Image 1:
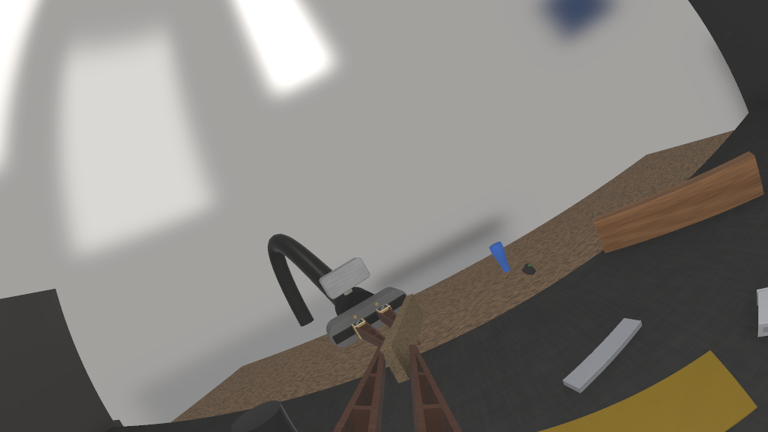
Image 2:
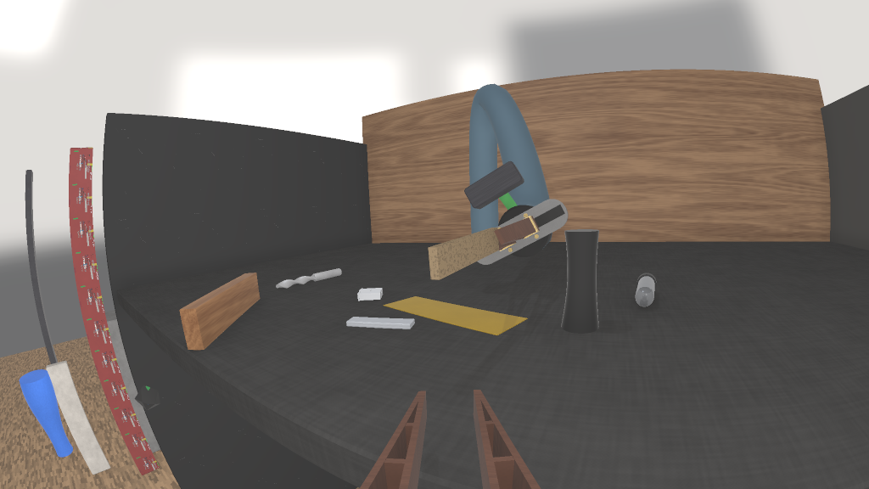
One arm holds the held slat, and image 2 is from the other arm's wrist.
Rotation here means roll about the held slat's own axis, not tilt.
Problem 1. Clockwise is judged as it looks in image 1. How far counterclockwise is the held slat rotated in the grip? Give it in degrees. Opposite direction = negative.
25.9
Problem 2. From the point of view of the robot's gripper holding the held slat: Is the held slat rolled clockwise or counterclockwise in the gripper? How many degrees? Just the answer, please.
25.9 degrees counterclockwise
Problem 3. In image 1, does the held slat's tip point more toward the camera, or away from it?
away
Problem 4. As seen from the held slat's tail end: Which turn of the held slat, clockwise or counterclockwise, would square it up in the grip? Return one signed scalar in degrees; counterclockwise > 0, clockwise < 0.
-25.9
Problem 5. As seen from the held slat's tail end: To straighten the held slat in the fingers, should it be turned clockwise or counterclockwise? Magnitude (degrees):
25.9 degrees clockwise
